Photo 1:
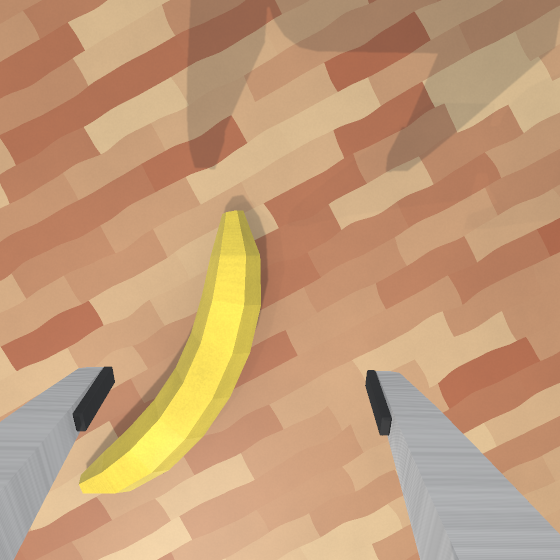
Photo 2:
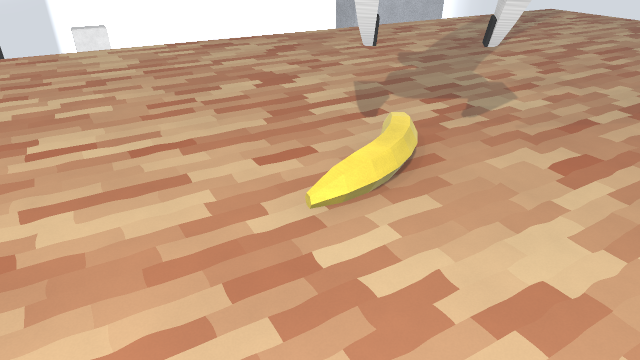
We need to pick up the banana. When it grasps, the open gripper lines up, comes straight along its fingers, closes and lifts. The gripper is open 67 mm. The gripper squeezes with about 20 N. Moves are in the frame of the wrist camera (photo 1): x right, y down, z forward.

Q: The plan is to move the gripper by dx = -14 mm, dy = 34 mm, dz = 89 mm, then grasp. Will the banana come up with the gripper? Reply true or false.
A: false

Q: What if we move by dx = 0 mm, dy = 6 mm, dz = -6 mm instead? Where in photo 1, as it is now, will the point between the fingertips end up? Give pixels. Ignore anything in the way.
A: (237, 406)

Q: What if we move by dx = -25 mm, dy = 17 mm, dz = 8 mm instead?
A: (156, 427)
